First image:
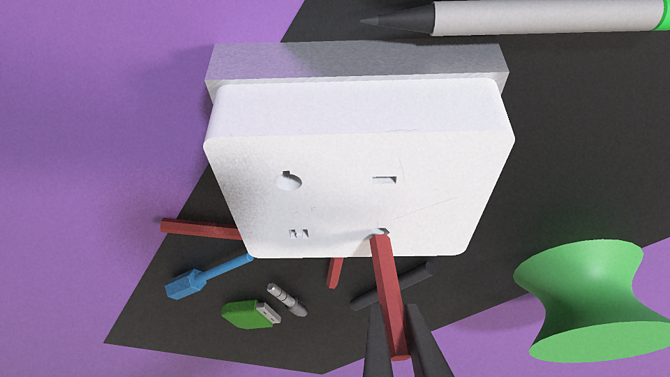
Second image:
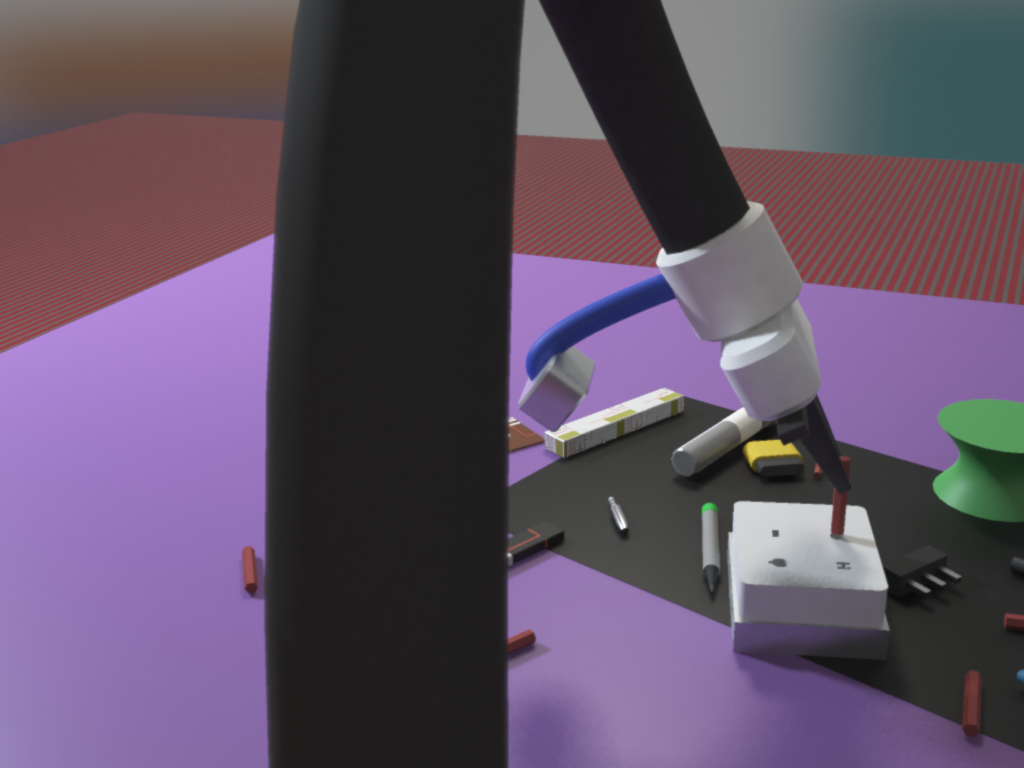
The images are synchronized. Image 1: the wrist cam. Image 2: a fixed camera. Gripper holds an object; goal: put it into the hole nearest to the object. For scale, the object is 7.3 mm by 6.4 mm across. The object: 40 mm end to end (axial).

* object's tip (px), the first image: [379, 238]
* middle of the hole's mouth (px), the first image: [379, 232]
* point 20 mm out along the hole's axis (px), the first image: [382, 285]
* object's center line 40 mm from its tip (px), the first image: [400, 356]
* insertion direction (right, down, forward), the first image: [0.00, -0.81, 0.59]
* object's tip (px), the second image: [837, 532]
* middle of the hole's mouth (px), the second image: [836, 536]
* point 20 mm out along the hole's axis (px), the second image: [840, 501]
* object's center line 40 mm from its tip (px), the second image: [843, 459]
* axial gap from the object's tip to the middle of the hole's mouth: 0.002 m
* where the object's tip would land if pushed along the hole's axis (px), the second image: [836, 536]
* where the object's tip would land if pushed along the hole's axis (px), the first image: [379, 232]
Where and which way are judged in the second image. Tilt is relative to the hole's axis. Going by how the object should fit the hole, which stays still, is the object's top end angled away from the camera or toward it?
The top end is angled 5 degrees away from the camera.
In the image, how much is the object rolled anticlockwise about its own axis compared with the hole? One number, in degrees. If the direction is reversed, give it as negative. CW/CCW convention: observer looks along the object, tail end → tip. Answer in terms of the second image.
-2
